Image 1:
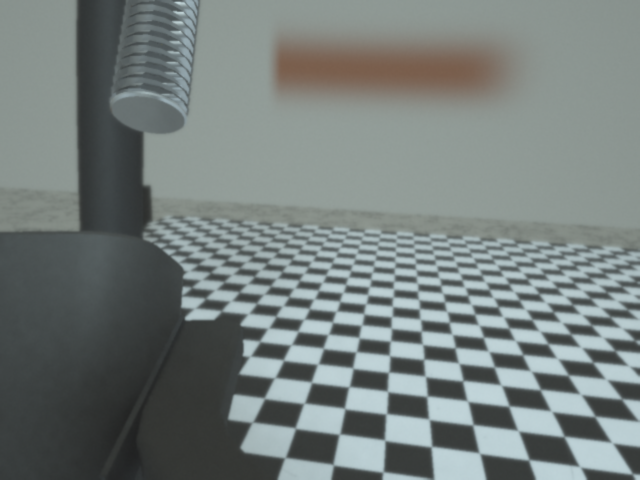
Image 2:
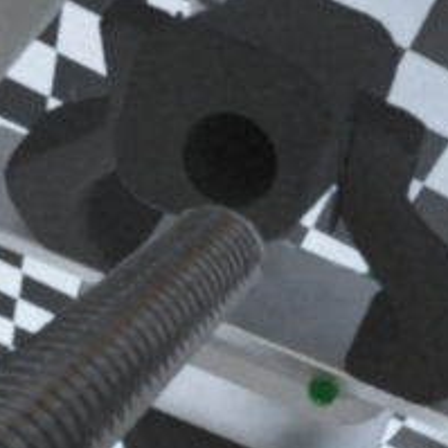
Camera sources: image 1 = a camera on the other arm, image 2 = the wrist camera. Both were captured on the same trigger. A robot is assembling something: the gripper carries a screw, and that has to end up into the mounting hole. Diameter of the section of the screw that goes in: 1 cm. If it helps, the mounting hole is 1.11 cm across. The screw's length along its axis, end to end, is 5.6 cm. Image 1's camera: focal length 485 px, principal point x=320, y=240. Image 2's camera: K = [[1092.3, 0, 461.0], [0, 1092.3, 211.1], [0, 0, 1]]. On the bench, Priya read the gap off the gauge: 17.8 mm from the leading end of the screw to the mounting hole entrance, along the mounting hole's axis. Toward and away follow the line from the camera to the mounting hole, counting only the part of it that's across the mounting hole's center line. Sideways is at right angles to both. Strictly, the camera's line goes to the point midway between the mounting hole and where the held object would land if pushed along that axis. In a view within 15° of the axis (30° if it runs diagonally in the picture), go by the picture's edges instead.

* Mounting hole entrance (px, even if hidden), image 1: x=91, y=251
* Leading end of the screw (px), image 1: x=149, y=116
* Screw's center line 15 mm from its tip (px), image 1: x=161, y=22
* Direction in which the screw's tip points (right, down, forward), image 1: [-0.01, 0.95, -0.30]
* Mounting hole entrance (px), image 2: x=229, y=160
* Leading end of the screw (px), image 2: x=217, y=252
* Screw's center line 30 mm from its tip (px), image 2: x=69, y=393
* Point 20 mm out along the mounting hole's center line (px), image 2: x=152, y=218
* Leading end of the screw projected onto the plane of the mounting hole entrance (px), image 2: x=276, y=195
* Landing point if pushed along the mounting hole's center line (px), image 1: x=136, y=247

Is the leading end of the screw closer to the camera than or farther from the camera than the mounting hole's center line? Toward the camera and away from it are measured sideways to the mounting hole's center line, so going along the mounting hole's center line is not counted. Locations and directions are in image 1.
Closer

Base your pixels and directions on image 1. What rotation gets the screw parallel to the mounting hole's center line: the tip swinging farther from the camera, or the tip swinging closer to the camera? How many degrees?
Farther, 1.3°

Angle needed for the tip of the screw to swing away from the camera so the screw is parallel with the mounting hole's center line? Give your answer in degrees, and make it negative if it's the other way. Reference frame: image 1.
+1.3

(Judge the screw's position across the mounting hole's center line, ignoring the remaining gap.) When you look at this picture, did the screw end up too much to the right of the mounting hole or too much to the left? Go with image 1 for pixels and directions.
right

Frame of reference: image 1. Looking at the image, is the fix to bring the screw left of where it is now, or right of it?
The fix is to bring it left.

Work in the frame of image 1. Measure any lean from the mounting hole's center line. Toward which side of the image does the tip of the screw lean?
Left

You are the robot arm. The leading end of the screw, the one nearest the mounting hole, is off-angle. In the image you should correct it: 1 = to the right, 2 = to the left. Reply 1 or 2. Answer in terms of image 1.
1

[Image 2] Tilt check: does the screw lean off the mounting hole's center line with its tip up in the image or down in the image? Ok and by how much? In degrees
Down, 1.4°
